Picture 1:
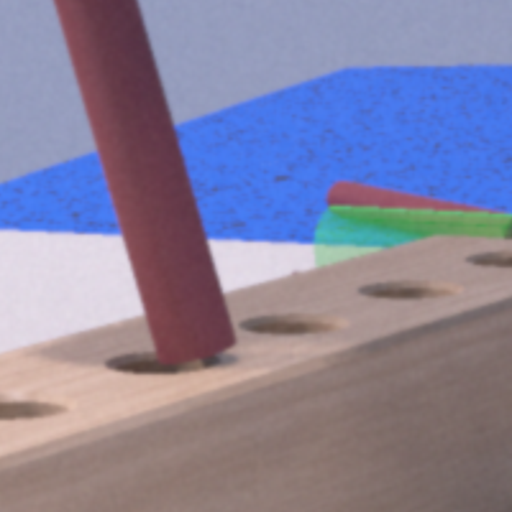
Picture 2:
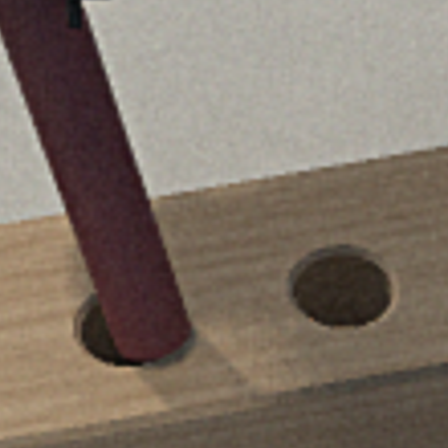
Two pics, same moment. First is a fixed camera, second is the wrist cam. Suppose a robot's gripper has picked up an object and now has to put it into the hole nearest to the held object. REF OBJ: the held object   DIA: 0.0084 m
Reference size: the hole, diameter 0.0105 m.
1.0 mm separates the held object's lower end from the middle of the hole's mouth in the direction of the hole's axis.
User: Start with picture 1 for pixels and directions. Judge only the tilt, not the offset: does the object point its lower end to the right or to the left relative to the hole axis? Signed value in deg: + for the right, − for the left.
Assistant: 12
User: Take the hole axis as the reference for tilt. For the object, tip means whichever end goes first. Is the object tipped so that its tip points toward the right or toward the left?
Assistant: Its tip points toward the right.
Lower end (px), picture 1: [197, 351]
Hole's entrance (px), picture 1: [162, 362]
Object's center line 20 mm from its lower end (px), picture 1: [143, 166]
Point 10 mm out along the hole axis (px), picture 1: [156, 267]
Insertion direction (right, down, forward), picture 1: [0.07, 1.00, 0.02]
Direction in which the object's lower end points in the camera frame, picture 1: [0.28, 0.96, 0.00]
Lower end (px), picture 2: [152, 333]
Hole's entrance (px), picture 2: [128, 323]
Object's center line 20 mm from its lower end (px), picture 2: [101, 187]
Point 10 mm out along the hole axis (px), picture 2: [117, 261]
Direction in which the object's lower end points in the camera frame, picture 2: [0.30, 0.81, 0.51]
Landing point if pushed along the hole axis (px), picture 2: [153, 339]
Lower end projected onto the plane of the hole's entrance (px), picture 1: [198, 361]
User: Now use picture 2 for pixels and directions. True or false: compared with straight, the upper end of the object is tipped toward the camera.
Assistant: False
